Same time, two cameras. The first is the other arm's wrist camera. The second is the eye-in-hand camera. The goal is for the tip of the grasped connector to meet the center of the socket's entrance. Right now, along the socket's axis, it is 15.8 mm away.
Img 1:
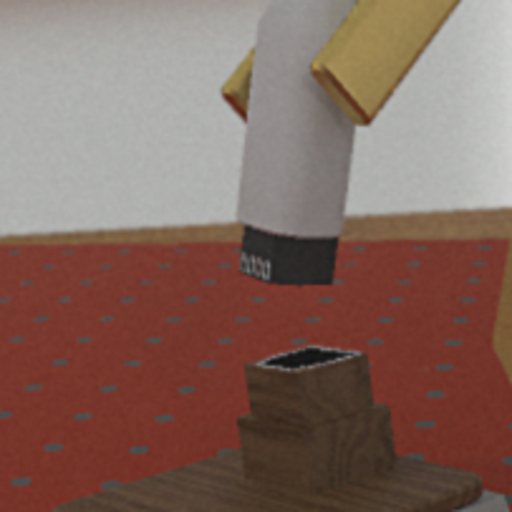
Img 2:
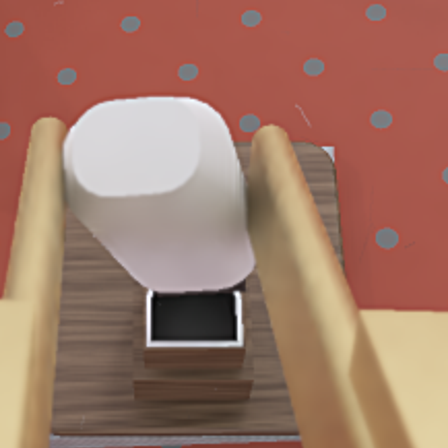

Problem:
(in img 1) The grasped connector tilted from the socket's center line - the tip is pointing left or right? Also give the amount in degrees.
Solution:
left, 14°

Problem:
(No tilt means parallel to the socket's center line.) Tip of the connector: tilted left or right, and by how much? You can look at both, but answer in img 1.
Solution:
Left by 14°

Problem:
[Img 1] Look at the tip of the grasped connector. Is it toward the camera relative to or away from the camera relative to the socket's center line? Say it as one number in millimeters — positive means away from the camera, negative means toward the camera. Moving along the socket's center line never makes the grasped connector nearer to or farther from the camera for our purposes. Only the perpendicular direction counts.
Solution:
-0.6

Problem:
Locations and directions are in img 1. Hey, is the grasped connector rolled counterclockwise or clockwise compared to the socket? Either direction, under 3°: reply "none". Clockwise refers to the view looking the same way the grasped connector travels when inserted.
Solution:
none

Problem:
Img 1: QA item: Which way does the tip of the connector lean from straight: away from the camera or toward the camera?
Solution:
The tip leans 2° away from the camera.

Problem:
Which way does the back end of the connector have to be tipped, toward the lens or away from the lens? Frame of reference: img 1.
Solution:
Away from the lens
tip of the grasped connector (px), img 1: (282,277)
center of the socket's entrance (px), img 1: (304,358)
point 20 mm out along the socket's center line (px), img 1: (290,252)
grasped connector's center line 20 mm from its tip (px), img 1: (295,169)
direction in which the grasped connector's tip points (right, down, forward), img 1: [-0.10, 0.96, 0.24]
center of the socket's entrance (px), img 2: (193,304)
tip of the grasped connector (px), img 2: (200,254)
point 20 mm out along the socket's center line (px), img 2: (197,255)
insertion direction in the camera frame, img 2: [0.02, 0.43, 0.90]
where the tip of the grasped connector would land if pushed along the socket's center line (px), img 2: (197,293)
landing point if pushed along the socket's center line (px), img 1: (293,360)

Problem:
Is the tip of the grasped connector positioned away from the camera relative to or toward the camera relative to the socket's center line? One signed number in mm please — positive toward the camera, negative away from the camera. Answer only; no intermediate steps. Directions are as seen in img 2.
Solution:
-2.2

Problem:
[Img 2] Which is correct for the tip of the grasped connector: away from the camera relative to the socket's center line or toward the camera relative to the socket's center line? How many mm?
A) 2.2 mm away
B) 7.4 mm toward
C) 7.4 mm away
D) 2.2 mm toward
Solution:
A
